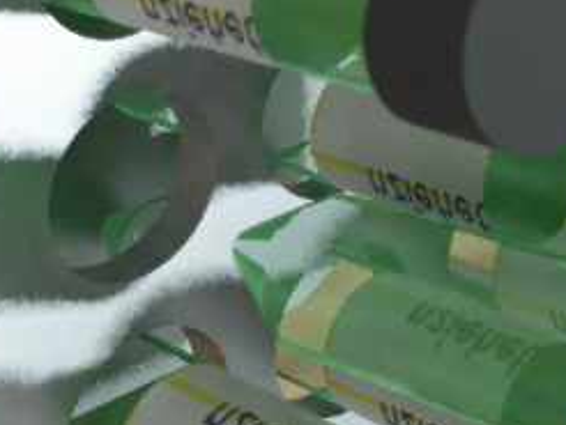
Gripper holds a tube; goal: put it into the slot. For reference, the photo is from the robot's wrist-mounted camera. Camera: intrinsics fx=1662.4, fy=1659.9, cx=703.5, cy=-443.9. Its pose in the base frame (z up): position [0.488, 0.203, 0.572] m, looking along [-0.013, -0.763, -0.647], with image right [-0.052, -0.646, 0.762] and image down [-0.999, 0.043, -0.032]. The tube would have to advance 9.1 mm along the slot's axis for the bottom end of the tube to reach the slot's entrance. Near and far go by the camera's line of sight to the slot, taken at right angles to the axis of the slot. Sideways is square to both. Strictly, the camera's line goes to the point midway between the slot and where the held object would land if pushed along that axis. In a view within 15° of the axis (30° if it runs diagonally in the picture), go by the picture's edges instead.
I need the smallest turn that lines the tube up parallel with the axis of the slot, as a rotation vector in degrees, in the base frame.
[0, -2, 0]

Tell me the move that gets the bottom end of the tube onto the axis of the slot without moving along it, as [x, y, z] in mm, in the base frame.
[4.9, 4.7, 0.0]

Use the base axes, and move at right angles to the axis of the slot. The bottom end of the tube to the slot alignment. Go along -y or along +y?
+y

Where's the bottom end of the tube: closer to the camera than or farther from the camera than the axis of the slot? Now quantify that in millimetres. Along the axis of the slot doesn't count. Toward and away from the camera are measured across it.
Farther, 6.7 mm

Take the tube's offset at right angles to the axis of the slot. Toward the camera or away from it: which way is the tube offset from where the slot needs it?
Away

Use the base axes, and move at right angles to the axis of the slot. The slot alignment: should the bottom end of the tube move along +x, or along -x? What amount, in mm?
+x, 4.9 mm

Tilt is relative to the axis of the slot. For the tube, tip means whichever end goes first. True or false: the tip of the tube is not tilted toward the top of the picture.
True

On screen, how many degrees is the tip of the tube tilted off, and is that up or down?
2°, down
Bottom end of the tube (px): (247, 246)
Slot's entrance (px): (136, 185)
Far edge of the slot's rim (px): (205, 213)
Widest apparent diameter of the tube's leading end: 40 px
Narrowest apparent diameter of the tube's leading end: 28 px
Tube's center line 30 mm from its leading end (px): (485, 325)
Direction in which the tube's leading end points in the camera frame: [-0.76, 0.07, 0.65]
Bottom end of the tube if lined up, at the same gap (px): (195, 208)
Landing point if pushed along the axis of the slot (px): (187, 222)
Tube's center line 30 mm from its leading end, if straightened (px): (485, 343)
